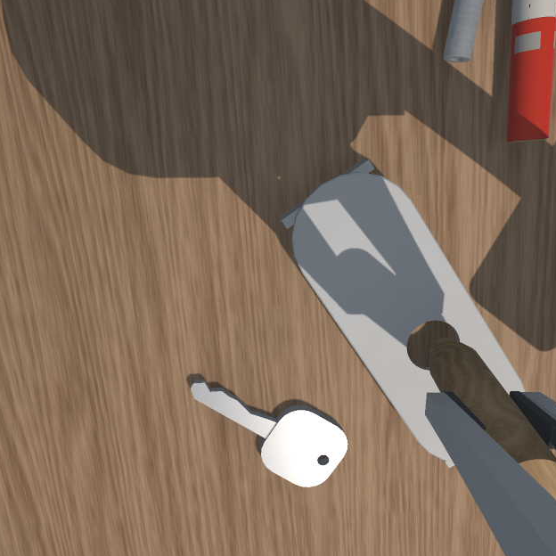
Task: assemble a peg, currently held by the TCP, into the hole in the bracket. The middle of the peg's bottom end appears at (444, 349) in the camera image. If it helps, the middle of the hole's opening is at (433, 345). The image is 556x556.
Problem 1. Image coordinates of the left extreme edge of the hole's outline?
(406, 345)
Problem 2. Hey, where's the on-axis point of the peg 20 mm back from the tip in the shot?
(471, 391)
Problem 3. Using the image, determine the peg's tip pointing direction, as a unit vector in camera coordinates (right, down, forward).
[0.03, -0.42, 0.90]
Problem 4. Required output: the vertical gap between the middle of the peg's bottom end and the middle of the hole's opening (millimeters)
2.8
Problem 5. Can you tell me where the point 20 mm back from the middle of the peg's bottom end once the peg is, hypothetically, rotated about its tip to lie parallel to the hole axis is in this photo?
(476, 377)
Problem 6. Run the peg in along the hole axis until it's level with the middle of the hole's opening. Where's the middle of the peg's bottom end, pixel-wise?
(440, 346)
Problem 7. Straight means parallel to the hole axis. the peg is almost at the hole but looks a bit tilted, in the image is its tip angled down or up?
its tip is angled up.
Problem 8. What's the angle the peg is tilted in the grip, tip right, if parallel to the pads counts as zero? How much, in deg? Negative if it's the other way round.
1.7
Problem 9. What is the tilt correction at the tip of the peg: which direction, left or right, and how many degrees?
Left, 1.6°
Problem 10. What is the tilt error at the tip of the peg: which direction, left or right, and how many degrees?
Right, 1.6°
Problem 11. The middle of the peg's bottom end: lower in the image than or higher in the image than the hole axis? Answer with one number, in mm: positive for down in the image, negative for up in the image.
0.2
